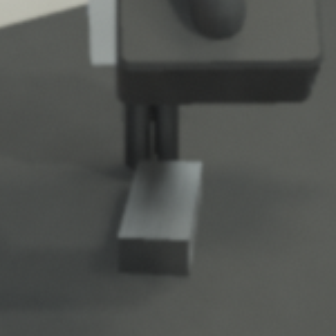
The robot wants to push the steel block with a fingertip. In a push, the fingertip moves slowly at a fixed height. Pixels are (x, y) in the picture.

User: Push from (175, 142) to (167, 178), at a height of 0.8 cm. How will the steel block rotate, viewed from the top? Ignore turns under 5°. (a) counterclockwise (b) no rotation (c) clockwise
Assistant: b

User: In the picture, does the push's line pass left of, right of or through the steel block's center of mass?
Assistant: Through it

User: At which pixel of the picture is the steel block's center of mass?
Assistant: (162, 215)

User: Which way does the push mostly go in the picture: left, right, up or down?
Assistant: down
